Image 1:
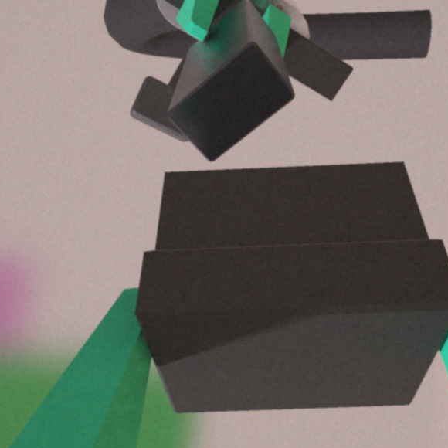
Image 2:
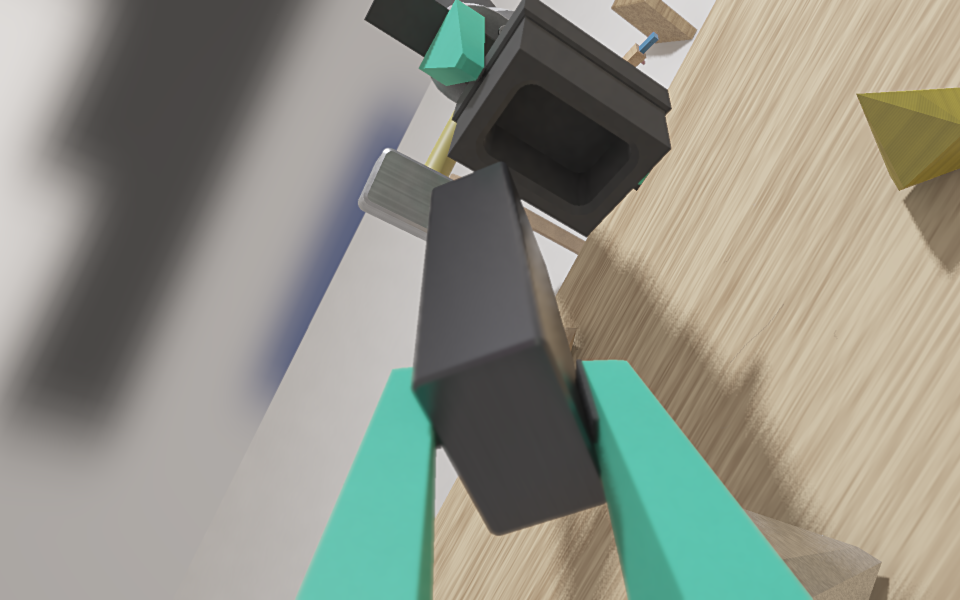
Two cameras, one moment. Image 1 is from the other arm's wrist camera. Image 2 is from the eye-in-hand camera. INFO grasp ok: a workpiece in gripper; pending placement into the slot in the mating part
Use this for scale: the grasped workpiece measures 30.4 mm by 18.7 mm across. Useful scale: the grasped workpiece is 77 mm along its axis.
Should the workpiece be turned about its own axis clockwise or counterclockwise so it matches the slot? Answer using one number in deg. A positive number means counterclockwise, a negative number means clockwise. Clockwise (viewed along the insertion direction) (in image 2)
36
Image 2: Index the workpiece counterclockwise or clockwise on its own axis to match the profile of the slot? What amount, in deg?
Counterclockwise, 36 degrees
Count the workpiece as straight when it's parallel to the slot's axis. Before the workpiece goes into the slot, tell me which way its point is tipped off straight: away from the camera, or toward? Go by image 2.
Away
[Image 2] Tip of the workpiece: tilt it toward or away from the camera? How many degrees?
Toward, 16°
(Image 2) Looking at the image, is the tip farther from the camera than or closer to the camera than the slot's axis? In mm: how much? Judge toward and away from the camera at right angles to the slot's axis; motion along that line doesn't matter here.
Farther, 2.1 mm
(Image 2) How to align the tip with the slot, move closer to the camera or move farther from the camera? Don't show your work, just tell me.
Closer
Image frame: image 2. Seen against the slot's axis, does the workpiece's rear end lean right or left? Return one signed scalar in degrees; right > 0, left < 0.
7
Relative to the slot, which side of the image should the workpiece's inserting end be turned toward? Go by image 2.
Right
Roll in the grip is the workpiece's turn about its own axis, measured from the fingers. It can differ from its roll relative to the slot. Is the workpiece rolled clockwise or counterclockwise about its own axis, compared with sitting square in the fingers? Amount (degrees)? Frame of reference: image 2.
Counterclockwise, 21 degrees
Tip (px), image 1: (230, 106)
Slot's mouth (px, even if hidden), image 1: (282, 226)
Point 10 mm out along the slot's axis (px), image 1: (279, 195)
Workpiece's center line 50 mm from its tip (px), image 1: (231, 60)
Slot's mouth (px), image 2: (556, 152)
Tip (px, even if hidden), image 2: (490, 231)
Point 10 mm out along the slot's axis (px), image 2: (555, 172)
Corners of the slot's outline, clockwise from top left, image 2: (526, 80), (638, 153), (582, 214), (476, 151)
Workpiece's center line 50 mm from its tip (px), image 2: (504, 342)
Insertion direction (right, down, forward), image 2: [0.11, -0.68, 0.72]
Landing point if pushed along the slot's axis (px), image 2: (504, 153)
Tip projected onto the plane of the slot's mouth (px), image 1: (230, 202)
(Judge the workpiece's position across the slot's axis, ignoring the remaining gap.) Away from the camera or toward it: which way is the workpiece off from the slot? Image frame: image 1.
toward
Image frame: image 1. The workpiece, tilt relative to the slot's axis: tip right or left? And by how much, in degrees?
Right, 1 degree
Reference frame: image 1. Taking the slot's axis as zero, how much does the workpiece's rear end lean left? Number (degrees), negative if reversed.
1
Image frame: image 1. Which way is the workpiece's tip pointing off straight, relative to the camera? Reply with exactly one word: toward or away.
toward
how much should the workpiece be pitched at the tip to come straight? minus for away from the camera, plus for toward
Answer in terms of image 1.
-17°
